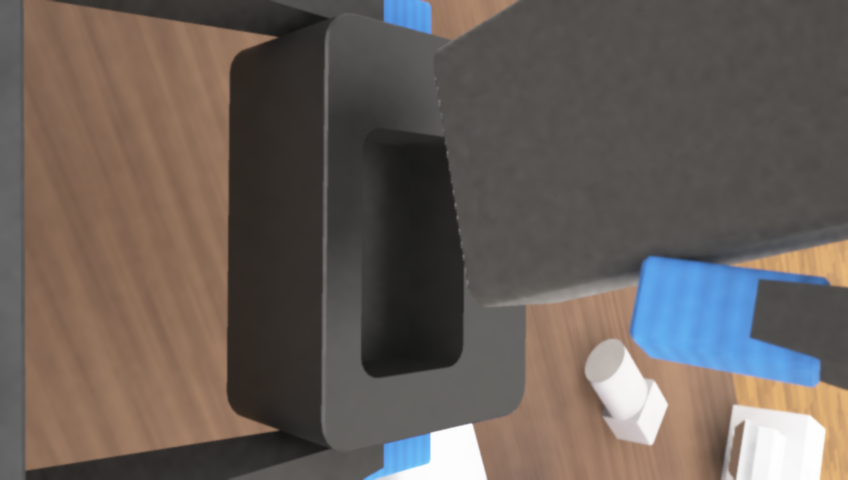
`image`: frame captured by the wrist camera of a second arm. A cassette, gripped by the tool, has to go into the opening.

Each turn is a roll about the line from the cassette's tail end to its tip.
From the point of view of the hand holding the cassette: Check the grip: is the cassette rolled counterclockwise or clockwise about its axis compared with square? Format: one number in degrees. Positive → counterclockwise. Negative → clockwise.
19

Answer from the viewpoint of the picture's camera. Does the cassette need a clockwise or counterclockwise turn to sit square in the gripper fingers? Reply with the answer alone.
clockwise
